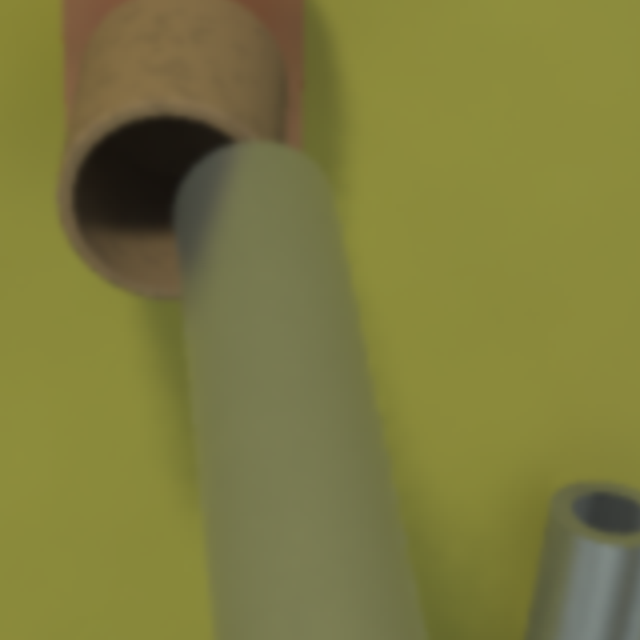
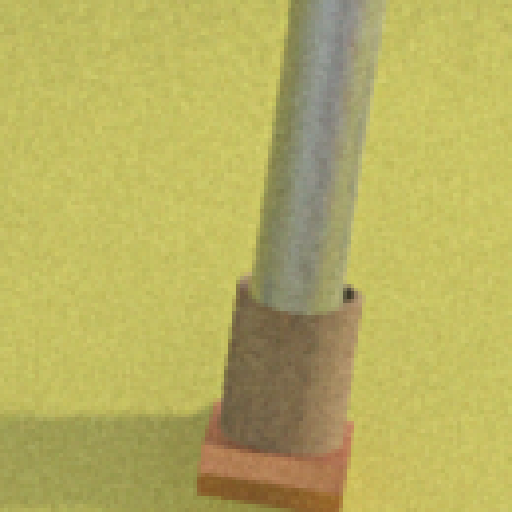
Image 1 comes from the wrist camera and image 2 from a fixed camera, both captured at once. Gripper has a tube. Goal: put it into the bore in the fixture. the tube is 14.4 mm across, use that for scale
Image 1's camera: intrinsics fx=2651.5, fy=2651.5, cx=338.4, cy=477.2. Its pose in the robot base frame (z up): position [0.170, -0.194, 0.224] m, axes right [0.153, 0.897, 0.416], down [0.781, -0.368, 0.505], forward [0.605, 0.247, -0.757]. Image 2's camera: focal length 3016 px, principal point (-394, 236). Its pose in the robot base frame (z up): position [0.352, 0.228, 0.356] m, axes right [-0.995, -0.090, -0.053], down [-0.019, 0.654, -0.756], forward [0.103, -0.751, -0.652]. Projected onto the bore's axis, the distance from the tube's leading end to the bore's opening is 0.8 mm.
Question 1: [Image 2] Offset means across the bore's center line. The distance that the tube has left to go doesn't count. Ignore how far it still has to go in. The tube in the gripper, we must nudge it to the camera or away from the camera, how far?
Away from the camera, 7.6 mm.

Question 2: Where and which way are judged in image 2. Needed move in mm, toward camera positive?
-7.6 mm

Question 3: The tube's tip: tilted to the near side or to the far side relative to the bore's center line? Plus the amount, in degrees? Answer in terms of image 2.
Far side, 6°

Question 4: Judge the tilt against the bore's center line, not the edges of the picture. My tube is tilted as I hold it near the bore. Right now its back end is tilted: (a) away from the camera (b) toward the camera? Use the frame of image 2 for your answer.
b
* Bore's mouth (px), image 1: (169, 203)
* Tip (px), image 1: (255, 215)
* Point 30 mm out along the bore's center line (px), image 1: (148, 377)
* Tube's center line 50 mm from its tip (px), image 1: (302, 531)
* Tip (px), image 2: (295, 295)
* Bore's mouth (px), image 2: (300, 287)
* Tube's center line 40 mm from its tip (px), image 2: (330, 57)
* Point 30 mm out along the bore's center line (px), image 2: (327, 107)
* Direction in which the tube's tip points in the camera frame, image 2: [-0.05, 0.92, 0.38]
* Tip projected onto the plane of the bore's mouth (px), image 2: (294, 300)
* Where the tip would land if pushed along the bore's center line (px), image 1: (255, 210)

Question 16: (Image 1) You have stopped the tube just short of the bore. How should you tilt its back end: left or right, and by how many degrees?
Left, 5°

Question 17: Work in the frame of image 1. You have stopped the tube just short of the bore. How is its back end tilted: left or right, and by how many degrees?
Right, 5°
